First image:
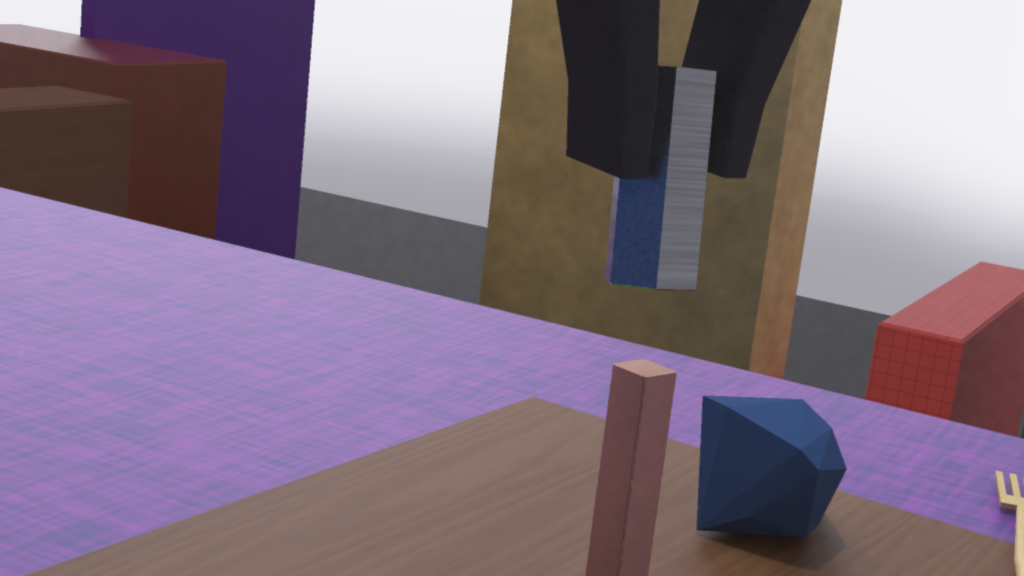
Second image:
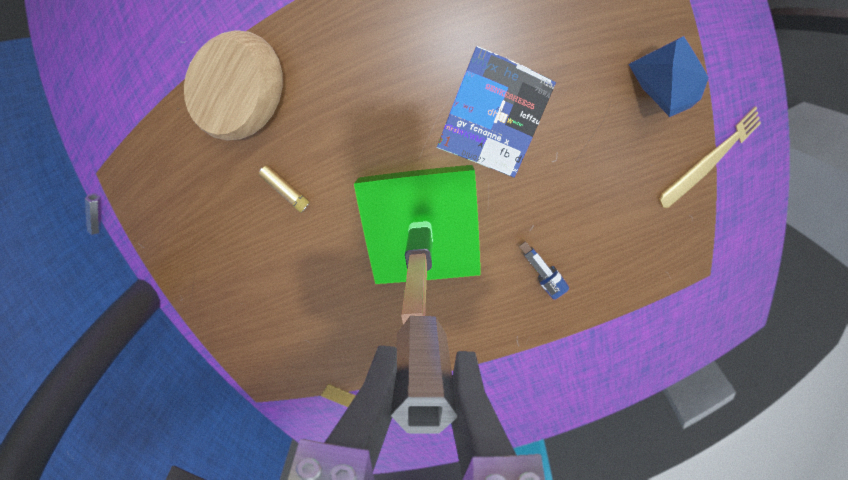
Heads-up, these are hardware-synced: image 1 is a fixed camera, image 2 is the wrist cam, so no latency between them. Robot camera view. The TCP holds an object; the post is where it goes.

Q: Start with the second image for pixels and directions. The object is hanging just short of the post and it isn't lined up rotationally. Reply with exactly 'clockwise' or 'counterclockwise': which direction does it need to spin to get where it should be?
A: counterclockwise

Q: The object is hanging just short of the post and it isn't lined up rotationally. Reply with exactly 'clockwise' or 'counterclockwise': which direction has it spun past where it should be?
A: clockwise

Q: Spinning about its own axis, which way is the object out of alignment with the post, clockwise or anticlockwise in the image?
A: It's out clockwise.

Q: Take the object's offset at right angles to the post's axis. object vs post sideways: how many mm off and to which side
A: 4.0 mm, right

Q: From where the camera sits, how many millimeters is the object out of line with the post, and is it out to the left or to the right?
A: 4.0 mm, to the right

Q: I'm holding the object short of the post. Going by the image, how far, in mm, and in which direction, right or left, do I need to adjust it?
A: 4.0 mm, left

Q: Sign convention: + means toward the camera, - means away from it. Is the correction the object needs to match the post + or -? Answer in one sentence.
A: The correction is -.

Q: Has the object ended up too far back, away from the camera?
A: No

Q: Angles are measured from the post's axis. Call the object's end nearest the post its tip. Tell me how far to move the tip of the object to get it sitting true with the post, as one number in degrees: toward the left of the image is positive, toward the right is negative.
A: -3°

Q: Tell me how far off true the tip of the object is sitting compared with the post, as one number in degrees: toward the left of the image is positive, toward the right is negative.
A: 3°

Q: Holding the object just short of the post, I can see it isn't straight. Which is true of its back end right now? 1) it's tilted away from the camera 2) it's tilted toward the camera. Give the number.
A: 2

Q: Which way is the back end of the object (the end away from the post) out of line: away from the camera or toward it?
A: Toward it

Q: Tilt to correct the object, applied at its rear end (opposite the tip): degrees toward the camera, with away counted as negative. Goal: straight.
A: -7°
